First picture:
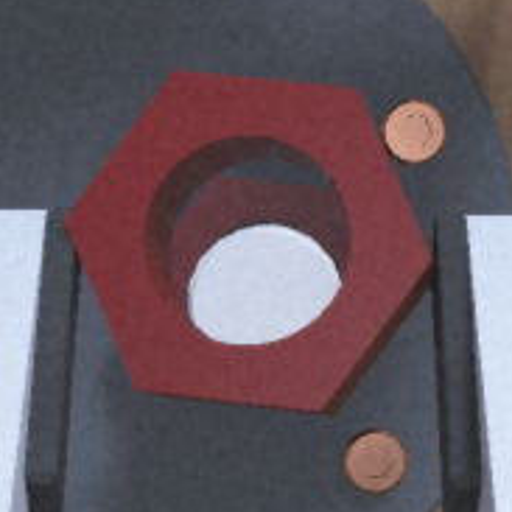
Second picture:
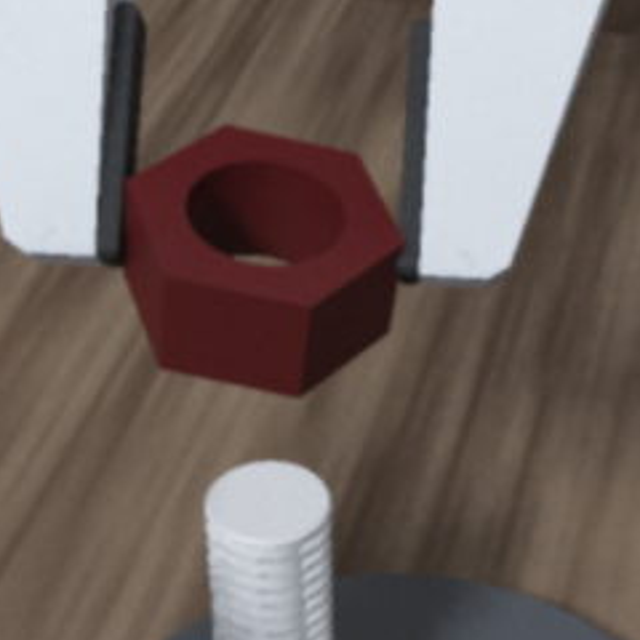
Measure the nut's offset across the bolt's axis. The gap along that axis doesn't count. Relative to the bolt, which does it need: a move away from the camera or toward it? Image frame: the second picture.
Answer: away

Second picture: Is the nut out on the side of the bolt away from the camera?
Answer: No

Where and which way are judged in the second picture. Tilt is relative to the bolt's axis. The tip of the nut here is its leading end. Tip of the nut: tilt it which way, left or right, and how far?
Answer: 6° to the right

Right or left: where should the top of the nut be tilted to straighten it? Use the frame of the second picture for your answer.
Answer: left

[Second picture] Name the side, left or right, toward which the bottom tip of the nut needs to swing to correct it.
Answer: right

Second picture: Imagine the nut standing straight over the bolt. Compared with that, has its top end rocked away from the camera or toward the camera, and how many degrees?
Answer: Toward the camera, 8 degrees.

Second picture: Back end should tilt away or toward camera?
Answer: away
